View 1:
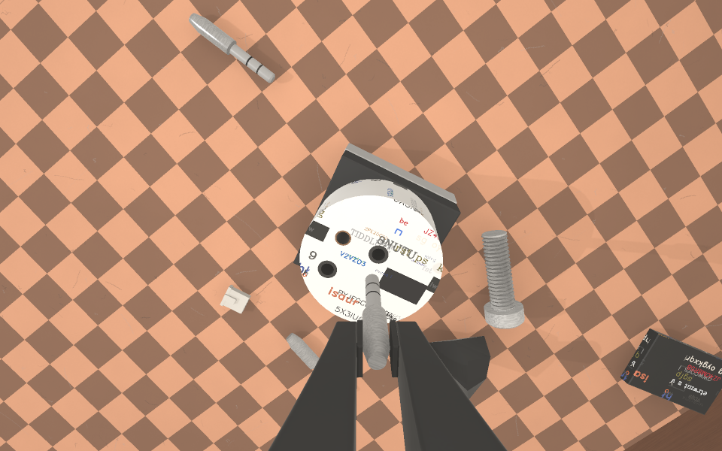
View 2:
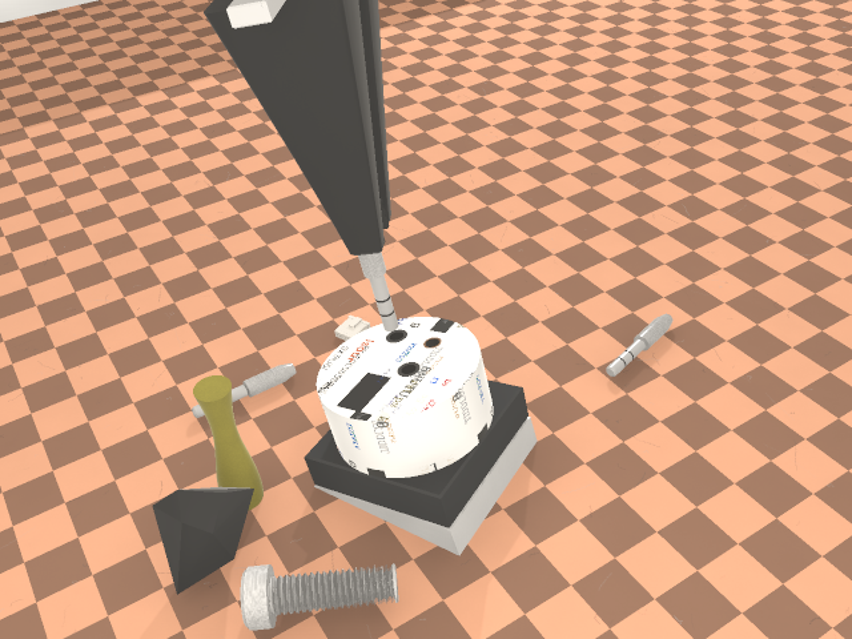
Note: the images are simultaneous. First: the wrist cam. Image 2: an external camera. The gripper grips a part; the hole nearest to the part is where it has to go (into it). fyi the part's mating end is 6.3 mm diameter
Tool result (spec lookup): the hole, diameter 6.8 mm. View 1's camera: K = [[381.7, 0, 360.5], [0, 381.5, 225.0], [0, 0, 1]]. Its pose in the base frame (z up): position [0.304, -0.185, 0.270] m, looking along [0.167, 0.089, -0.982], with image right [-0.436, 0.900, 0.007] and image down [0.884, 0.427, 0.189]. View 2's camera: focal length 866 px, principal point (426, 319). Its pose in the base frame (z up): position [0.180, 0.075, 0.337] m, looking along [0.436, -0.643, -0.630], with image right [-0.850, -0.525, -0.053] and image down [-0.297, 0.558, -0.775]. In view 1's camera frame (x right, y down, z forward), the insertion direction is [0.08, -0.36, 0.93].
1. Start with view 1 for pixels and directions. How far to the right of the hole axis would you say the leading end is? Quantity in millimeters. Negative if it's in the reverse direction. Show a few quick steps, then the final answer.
Leading end at (372, 279), hole at (378, 254)
Gap along the axis ≈ 21.0 mm
Pushed straight in, it lands at (374, 259)
Its miss has a component of 4.0 px to the left
Scale that way ≈ 1.94 px/mm
Offset = 4.0 / 1.94 = 2.1 mm
So: -2.1
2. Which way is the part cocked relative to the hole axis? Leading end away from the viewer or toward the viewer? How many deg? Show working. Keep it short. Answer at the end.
If it were straight, the part would be seen about 29° from end-on
It's seen about 28° from end-on
Its back end leans 29 - 28 = 1° toward the viewer, so its leading end points away from the viewer
So: 1° away
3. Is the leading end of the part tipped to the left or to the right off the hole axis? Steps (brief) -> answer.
Leading end at (372, 279)
50 mm back along its center line: (376, 347)
If it were straight, that would be at (364, 349)
The difference has a component of 11.1 px to the right
At about 2.91 px/mm, that's 11.1 / 2.91 = 3.8 mm
Its back end leans asin(3.8 / 50) = 4° that way, so its leading end points to the left
So: Left
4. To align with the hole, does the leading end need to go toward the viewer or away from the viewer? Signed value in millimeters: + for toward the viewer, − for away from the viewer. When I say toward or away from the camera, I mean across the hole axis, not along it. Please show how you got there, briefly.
View 1: leading end at (372, 279), hole at (378, 254)
View 2: leading end at (391, 328), hole at (408, 369)
Let g be the gap along the axis, d the offset away from view 1's camera, and s the offset to the right in view 1
s ≈ -2.1 mm
In view 1 it looks 11.7 mm out along the axis: 0.43 g + 0.9 d + 0.01 s = 11.7
In view 2 it looks 18.9 mm out along the axis: 0.82 g + 0.21 d - 0.54 s = 18.9
Solving: g = 20.9 mm, d = 3.0 mm
So: 3.0
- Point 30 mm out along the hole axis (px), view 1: (376, 283)
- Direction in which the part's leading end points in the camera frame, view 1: [0.00, -0.34, 0.94]
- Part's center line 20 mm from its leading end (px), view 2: (380, 291)
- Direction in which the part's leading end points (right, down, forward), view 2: [0.20, 0.77, 0.60]
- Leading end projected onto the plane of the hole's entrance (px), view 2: (403, 366)
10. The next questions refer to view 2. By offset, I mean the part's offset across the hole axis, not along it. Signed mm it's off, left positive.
2.0 mm
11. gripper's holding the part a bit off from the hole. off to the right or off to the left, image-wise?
to the left
